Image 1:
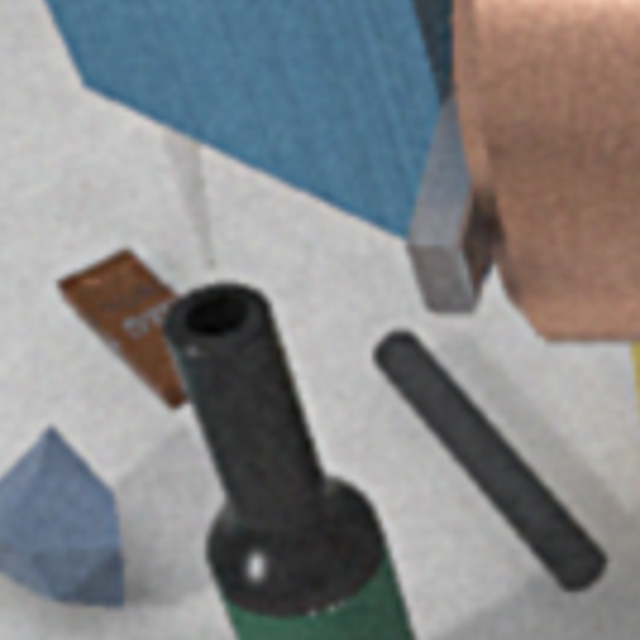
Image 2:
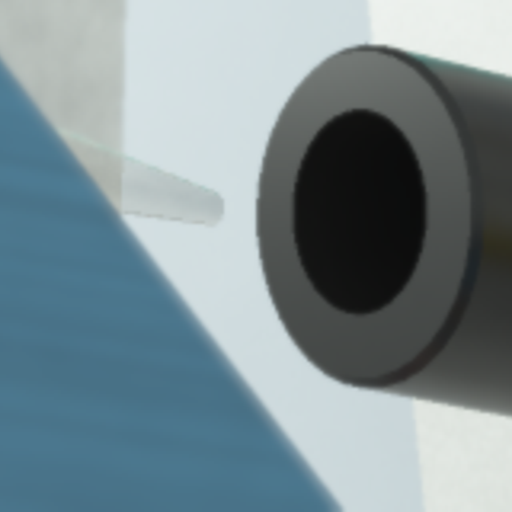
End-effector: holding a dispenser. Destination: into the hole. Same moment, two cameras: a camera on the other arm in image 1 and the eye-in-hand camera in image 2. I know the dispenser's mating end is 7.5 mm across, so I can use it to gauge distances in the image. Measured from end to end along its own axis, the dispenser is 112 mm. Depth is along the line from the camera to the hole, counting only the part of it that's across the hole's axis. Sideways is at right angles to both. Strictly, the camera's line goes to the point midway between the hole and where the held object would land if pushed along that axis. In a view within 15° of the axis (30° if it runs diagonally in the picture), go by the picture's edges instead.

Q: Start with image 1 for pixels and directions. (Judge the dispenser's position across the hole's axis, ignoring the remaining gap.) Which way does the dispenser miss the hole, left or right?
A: right
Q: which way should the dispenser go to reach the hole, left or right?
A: left
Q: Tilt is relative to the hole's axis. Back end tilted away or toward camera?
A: away
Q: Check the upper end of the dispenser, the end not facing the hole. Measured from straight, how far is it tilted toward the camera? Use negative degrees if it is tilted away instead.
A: -5.5°
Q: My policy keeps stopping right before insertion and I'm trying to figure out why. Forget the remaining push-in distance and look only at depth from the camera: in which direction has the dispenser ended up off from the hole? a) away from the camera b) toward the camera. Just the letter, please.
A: b
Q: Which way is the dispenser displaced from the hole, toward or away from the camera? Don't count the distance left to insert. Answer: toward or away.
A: toward
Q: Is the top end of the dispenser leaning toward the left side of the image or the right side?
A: Right side
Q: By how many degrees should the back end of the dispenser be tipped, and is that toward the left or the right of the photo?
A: 5.4°, toward the left.
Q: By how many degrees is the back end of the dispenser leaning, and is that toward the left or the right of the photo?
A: 5.4°, toward the right.
